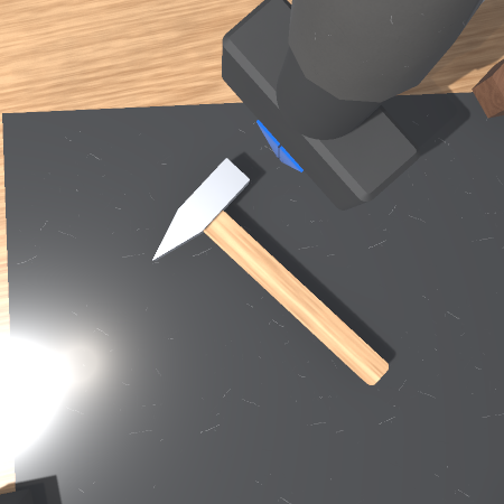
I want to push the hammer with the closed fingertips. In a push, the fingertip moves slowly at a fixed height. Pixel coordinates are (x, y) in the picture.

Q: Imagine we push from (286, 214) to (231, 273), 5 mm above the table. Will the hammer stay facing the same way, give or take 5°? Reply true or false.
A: false
